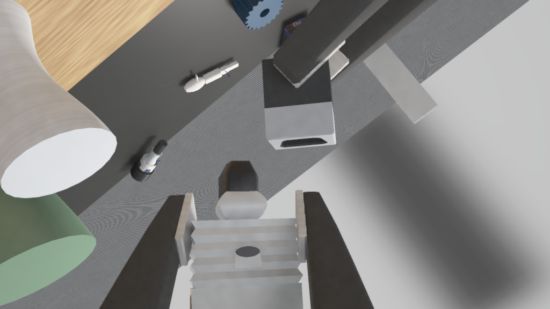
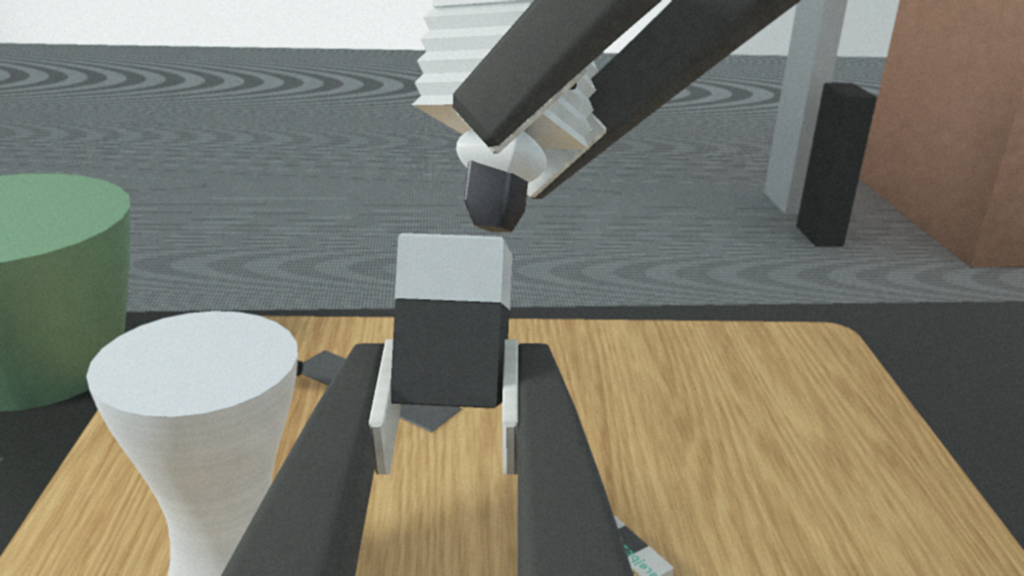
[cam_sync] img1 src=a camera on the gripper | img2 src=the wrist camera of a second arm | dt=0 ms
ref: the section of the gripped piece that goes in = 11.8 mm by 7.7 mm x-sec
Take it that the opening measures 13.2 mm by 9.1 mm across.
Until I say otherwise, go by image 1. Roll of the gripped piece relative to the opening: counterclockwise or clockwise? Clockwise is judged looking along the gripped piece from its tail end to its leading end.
clockwise

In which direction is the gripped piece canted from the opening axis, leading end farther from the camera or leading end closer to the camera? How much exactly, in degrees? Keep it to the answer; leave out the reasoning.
4° farther

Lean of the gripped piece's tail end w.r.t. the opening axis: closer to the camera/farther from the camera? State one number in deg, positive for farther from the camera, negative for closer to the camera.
-4

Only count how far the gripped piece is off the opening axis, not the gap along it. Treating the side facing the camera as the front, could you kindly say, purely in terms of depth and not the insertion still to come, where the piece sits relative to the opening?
In front of it

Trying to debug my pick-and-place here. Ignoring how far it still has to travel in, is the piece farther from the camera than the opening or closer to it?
Closer

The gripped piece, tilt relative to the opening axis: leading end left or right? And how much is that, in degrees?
0°
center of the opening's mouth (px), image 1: [302, 142]
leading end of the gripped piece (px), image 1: [239, 162]
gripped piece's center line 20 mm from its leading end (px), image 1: [241, 232]
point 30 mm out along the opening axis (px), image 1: [309, 246]
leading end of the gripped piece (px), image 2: [494, 229]
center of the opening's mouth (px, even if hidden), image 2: [459, 243]
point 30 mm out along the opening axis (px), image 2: [468, 49]
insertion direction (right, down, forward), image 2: [-0.04, 1.00, -0.07]
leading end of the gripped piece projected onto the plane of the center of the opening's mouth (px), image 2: [493, 258]
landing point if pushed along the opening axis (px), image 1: [238, 145]
